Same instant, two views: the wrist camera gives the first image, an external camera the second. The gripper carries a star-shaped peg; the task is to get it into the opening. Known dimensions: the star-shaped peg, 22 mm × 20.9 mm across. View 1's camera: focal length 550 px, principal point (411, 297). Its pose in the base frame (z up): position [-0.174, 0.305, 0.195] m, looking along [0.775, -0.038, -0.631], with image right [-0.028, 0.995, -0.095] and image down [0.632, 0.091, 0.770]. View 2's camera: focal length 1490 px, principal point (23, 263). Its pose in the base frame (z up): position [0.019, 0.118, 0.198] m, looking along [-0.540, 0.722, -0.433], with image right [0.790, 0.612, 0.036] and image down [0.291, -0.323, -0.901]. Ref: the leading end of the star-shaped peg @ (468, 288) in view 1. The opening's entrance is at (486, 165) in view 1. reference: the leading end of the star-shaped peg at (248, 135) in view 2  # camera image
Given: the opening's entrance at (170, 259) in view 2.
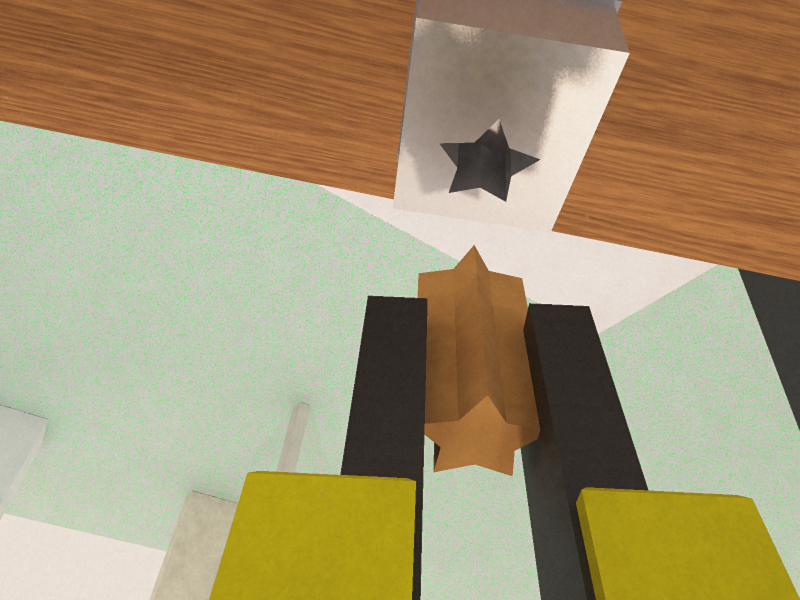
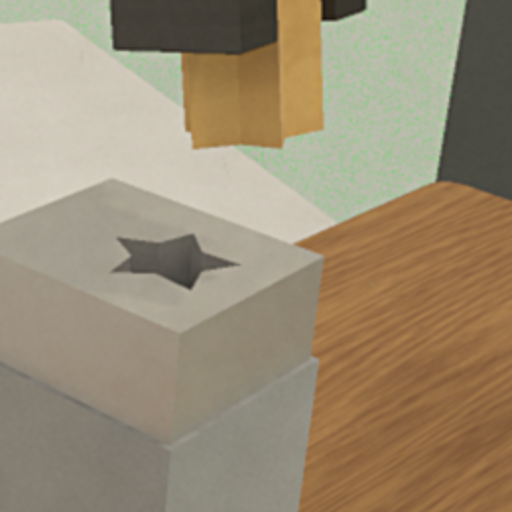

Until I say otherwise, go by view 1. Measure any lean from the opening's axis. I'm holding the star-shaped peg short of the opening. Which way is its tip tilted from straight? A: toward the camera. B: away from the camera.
B
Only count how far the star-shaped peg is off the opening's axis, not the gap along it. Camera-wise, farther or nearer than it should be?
Farther
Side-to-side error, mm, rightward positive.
-3.2 mm
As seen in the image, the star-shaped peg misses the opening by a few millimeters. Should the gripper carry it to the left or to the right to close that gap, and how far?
To the right, 3.2 mm
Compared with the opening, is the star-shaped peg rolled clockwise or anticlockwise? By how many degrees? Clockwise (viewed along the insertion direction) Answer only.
Anticlockwise, 6 degrees
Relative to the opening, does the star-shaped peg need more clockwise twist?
Yes.
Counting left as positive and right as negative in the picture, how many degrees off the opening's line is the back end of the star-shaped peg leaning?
-4°
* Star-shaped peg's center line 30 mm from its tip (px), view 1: (475, 397)
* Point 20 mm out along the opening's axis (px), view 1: (485, 225)
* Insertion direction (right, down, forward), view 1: [0.09, -0.77, 0.63]
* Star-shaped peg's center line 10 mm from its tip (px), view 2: (246, 71)
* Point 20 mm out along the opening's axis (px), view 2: (179, 147)
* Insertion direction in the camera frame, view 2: [-0.04, 0.90, 0.43]
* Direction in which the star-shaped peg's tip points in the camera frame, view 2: [0.08, 0.95, 0.29]
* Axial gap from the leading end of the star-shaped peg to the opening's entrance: 26.0 mm
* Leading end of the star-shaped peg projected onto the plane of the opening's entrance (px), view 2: (232, 286)
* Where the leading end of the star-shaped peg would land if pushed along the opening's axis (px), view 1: (471, 208)
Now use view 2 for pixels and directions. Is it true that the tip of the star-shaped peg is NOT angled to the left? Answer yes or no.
yes
